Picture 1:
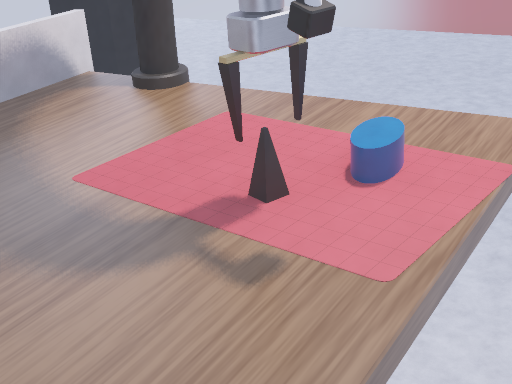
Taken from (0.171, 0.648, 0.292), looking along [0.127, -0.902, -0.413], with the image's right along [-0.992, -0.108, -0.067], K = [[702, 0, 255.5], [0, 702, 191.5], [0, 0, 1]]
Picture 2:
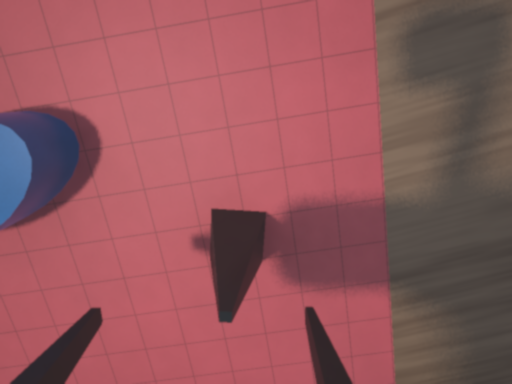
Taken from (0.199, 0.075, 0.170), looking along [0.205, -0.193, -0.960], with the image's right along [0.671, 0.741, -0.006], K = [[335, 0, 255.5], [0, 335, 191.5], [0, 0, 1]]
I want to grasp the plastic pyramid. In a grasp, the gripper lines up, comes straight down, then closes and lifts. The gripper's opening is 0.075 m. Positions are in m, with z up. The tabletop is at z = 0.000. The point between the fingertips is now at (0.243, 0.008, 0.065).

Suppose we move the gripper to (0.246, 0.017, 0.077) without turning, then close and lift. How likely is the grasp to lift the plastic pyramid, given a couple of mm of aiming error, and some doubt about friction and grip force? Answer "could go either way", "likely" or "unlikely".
unlikely

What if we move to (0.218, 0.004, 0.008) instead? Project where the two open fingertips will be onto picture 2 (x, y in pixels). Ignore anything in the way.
(109, 217) and (253, 216)

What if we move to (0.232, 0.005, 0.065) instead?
(72, 296) and (279, 296)

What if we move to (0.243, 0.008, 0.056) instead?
(112, 299) and (301, 298)

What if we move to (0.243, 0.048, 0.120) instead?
(109, 376) and (509, 376)

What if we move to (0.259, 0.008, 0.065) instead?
(132, 339) and (330, 339)

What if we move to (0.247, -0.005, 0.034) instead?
(119, 293) and (279, 293)
